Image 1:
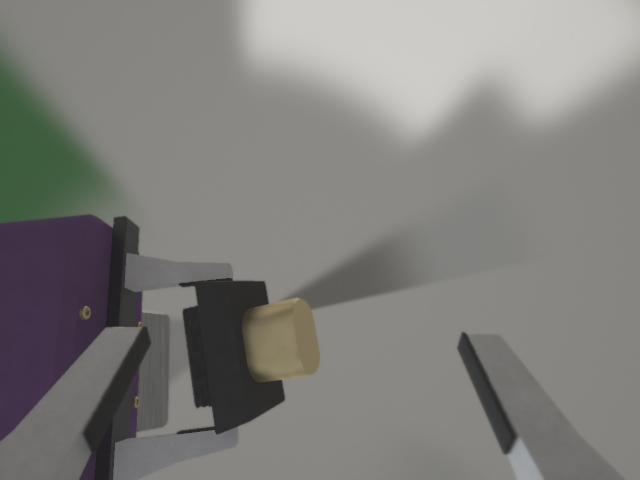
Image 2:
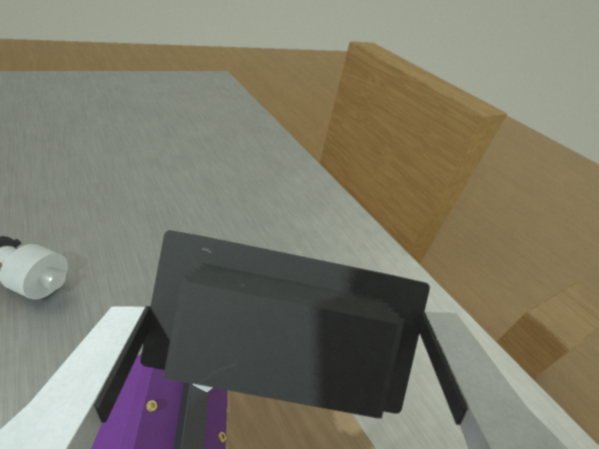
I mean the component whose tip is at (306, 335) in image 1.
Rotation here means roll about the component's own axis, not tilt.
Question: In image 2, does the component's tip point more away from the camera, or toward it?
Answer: away
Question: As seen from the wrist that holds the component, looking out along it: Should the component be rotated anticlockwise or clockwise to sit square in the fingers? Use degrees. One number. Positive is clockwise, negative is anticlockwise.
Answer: -10.3
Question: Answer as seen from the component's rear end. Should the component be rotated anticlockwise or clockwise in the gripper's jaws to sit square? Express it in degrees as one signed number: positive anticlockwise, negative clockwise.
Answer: 10.3
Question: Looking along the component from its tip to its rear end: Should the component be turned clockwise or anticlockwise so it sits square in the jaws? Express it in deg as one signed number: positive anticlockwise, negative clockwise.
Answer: -10.3
